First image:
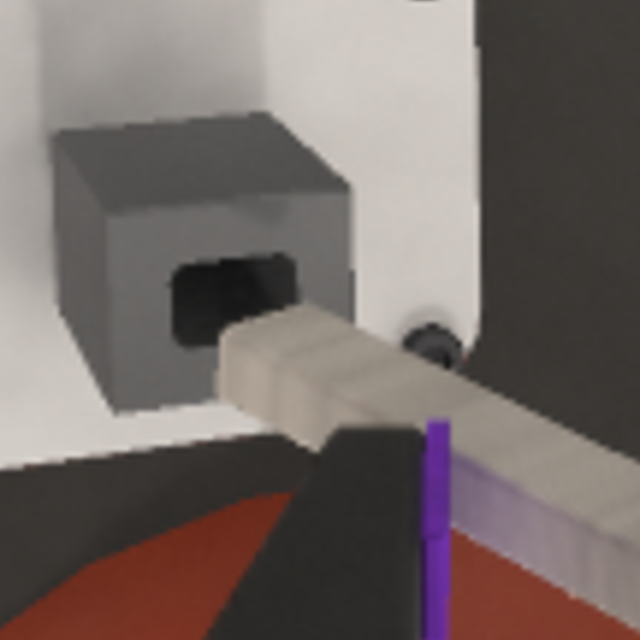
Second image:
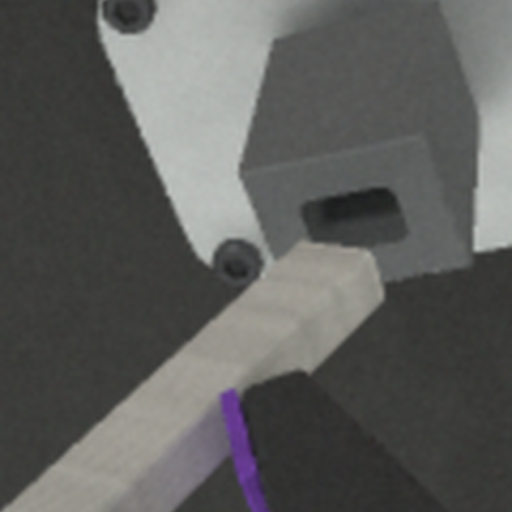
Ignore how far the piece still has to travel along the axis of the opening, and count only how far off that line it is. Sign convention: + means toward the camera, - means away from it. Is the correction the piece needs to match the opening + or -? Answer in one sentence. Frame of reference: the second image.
The correction is -.
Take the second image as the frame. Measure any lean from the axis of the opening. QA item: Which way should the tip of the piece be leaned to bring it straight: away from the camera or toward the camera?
The tip should be leaned 5° away from the camera.
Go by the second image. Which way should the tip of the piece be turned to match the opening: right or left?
Left
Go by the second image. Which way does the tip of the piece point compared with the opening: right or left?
Right
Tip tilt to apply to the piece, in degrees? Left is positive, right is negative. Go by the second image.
+26°
